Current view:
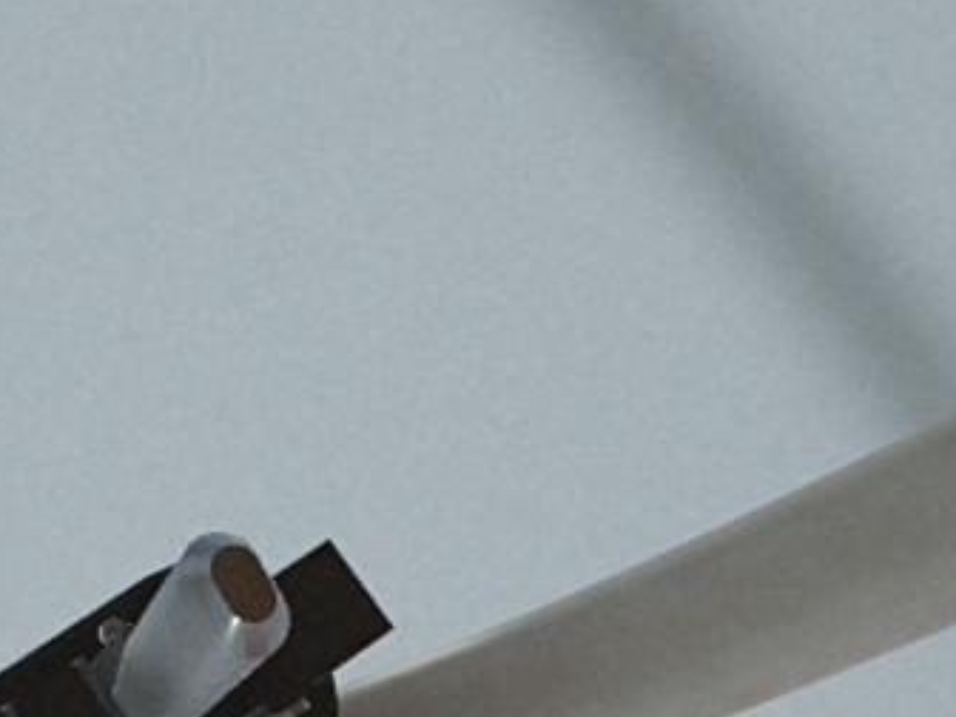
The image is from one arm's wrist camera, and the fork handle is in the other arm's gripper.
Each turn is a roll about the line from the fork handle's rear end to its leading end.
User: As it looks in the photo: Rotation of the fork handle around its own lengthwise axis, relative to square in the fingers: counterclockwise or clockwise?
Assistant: clockwise
